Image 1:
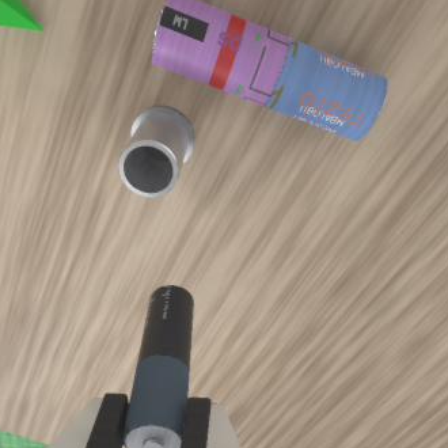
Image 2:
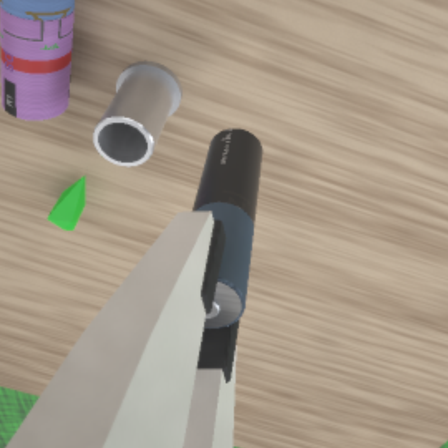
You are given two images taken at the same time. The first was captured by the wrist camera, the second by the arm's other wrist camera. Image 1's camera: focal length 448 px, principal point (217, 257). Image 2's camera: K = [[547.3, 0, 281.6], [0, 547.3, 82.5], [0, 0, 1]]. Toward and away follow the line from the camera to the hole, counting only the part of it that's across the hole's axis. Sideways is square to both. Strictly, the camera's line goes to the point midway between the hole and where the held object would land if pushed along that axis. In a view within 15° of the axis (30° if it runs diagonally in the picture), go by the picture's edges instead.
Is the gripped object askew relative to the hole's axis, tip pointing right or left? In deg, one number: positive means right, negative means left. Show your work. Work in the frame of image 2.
Tip at (236, 150)
20 mm back along its center line: (226, 199)
If it were straight, that would be at (225, 202)
The difference has a component of 0.3 px right
At about 4.24 px/mm, that's 0.3 / 4.24 = 0.1 mm
Its back end leans asin(0.1 / 20) = 0° that way
Answer: 0

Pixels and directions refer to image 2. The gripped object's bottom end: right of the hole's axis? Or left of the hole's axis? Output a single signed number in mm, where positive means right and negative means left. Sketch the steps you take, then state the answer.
Tip at (236, 150), hole at (122, 143)
Gap along the axis ≈ 15.9 mm
Pushed straight in, it lands at (243, 116)
Its miss has a component of 103.7 px right
Scale that way ≈ 3.39 px/mm
Offset = 103.7 / 3.39 = 30.6 mm
Answer: 30.6

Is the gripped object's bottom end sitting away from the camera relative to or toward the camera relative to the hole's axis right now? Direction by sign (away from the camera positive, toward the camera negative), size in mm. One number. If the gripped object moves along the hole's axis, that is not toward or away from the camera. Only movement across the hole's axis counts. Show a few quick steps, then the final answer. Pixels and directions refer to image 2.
Image 2: tip at (236, 150), hole at (122, 143)
Image 1: tip at (171, 302), hole at (148, 170)
Let g be the gap along the axis, d the offset away from image 2's camera, and s the offset to the right in image 2
s ≈ 30.6 mm
In image 2 it looks -10.6 mm out along the axis: 0.66 g + 0.75 d - 0.1 s = -10.6
In image 1 it looks 24.0 mm across the axis (right is positive): -1.0 d = 24.0
Solving: g = 15.8 mm, d = -24.0 mm
Answer: -24.0

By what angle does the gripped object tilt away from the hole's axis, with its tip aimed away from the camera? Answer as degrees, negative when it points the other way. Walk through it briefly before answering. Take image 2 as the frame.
If it were straight, the gripped object would be seen about 38° from end-on
It's seen about 35° from end-on
Its back end leans 38 - 35 = 3° toward the camera, so its tip points away from the camera
Answer: 3
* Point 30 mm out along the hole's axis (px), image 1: (127, 215)
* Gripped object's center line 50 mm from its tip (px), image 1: (153, 443)
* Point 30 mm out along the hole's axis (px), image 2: (87, 212)
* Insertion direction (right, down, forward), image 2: [0.06, -0.50, 0.86]
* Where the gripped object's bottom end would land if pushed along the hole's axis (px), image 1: (177, 273)

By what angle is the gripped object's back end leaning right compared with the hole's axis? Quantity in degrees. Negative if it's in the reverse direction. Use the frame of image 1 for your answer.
3

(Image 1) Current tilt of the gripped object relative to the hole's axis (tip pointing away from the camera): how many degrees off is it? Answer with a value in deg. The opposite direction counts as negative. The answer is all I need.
-1
